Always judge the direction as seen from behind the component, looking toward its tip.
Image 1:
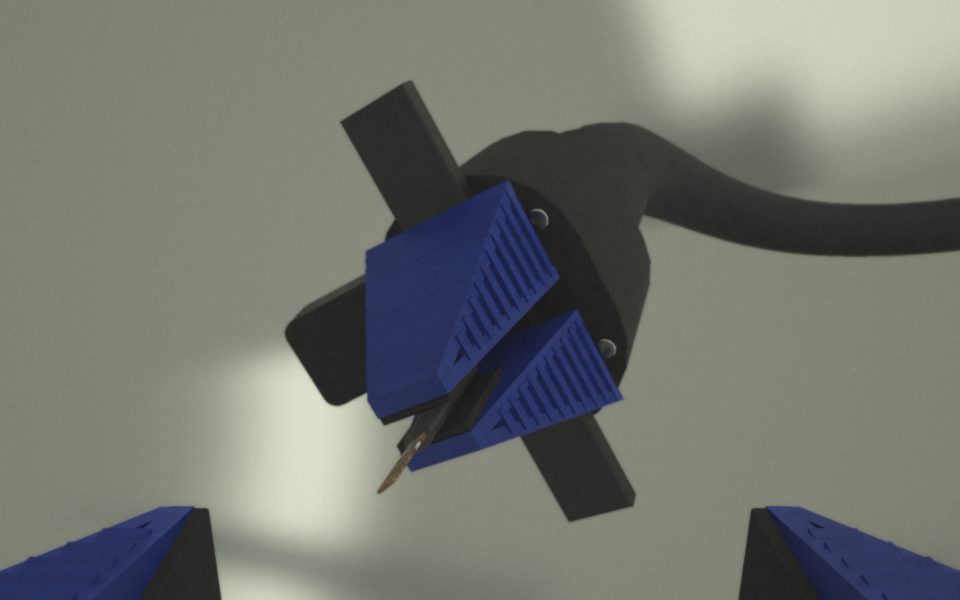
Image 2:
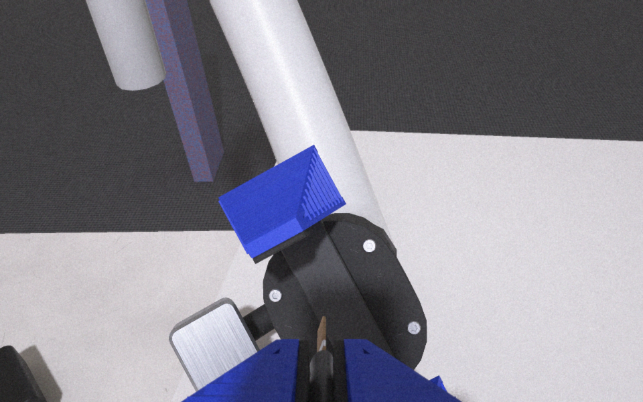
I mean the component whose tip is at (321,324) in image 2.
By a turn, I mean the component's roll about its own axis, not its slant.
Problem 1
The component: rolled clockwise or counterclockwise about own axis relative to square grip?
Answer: clockwise
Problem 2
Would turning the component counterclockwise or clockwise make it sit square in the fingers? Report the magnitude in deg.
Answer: counterclockwise, 16.7 degrees
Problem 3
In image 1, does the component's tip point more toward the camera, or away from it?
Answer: toward
